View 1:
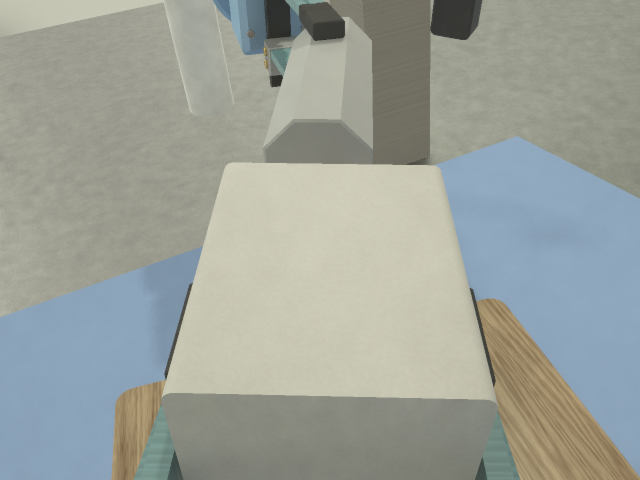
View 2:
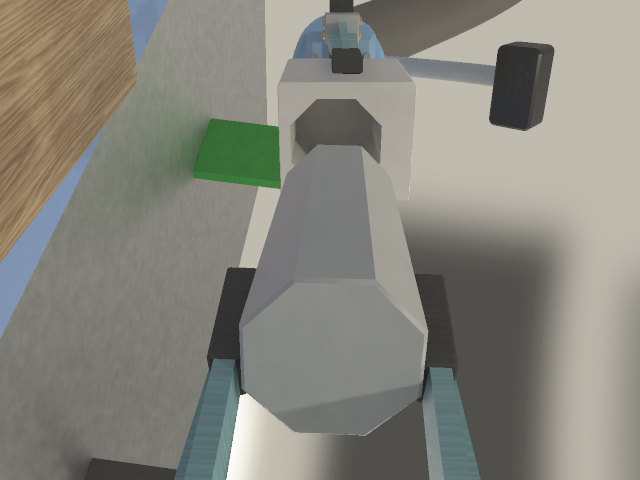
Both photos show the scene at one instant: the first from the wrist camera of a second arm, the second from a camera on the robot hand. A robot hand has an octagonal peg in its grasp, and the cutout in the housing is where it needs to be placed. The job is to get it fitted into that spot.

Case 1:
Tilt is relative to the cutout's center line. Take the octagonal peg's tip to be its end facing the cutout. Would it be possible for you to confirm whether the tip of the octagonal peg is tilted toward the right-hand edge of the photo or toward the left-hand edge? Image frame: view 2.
It is tilted toward the right-hand edge.

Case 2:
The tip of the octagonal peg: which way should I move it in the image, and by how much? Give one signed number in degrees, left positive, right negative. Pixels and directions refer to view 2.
2°

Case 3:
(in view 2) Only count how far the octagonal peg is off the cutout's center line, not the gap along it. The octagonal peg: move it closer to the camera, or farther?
Closer

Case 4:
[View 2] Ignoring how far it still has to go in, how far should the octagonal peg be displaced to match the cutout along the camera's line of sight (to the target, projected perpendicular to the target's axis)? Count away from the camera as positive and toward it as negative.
-4.7 mm

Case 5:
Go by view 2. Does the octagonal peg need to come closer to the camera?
Yes.

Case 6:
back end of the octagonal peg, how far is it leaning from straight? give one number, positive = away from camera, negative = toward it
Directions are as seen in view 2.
-2°
